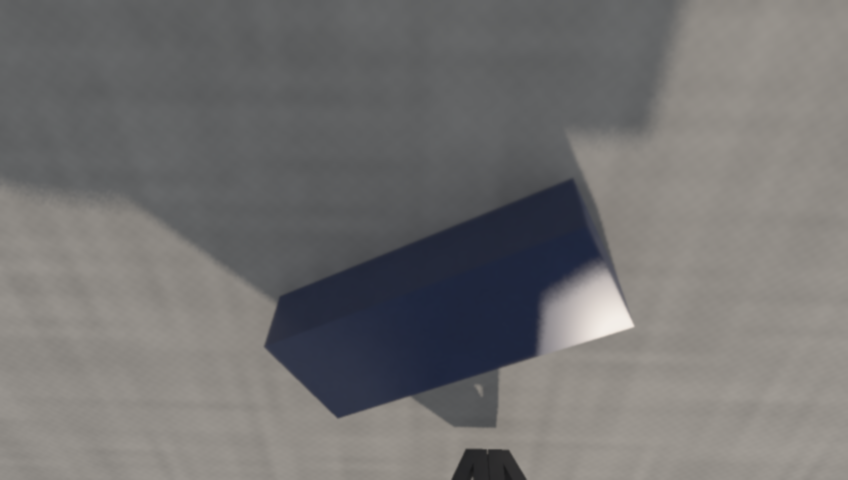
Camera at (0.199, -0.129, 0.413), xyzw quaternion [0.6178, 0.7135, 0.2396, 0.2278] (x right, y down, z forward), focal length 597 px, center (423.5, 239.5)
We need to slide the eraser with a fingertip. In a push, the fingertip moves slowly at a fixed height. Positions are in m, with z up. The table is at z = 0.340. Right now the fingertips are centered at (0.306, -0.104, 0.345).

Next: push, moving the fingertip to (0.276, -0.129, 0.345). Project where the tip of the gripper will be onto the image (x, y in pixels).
(374, 342)

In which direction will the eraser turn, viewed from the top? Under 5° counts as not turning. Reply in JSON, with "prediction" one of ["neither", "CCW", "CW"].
{"prediction": "CW"}
